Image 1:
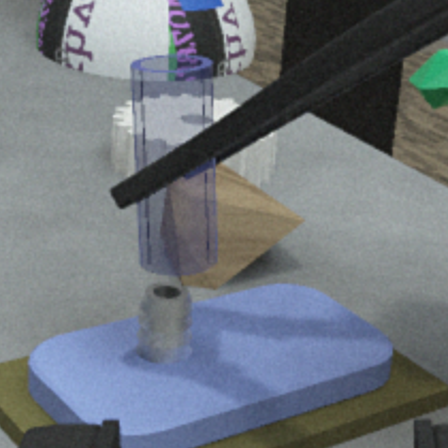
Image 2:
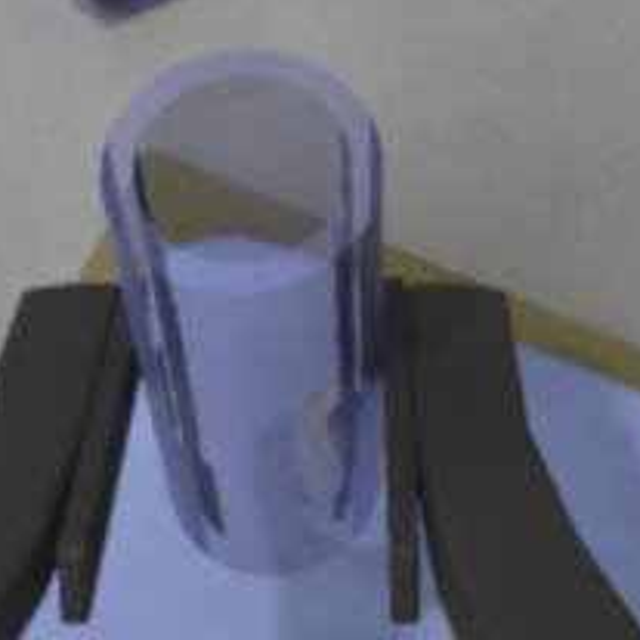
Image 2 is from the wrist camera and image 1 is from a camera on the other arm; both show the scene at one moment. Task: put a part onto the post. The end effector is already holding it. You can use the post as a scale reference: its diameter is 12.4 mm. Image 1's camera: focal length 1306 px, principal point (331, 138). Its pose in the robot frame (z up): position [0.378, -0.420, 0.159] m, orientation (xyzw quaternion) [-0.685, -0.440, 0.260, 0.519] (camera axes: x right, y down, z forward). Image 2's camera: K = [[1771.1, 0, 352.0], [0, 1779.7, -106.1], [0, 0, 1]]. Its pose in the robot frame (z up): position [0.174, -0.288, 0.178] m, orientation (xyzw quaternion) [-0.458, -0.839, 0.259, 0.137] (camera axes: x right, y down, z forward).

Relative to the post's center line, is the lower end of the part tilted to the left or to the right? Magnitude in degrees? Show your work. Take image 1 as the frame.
Lower end at (179, 261)
30 mm back along its center line: (173, 126)
If it were straight, that would be at (188, 129)
The difference has a component of 14.4 px to the left
At about 4.86 px/mm, that's 14.4 / 4.86 = 3.0 mm
Its back end leans asin(3.0 / 30) = 6° that way, so its lower end points to the right
Answer: Right, 6°
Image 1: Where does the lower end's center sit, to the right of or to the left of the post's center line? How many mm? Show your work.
Lower end at (179, 261), post at (167, 292)
Gap along the axis ≈ 12.0 mm
Pushed straight on, it lands at (175, 312)
Its miss has a component of 9.6 px to the right
Scale that way ≈ 4.57 px/mm
Offset = 9.6 / 4.57 = 2.1 mm
Answer: Right, 2.1 mm
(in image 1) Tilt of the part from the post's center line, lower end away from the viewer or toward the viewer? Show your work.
Lower end at (179, 261)
30 mm back along its center line: (173, 126)
If it were straight, that would be at (188, 129)
The difference has a component of 2.8 px away from the viewer
At about 1.58 px/mm, that's 2.8 / 1.58 = 1.8 mm
Its back end leans asin(1.8 / 30) = 3° that way, so its lower end points toward the viewer
Answer: Toward
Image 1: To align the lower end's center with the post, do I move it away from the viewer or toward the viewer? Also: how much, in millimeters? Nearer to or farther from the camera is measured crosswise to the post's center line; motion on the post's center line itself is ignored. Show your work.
Image 1: lower end at (179, 261), post at (167, 292)
Image 2: lower end at (274, 469), post at (363, 427)
Let g be the gap along the axis, d the offset away from image 1's camera, and s the offset to the right in image 1
s ≈ 2.1 mm
In image 1 it looks 6.5 mm out along the axis: 0.9 g + 0.44 d = 6.5
In image 2 it looks -6.9 mm across the axis (right is positive): 0.84 d + 0.55 s = -6.9
Solving: g = 11.9 mm, d = -9.6 mm
Answer: Away, 9.6 mm
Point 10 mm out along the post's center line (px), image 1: (170, 251)
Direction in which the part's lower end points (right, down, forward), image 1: [0.00, 0.96, 0.28]
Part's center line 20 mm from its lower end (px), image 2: (261, 349)
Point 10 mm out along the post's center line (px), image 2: (363, 387)
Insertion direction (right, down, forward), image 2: [0.01, 0.56, 0.83]
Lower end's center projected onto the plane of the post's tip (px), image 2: (281, 512)
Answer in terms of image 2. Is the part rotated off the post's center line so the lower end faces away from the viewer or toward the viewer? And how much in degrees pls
Toward, 7°
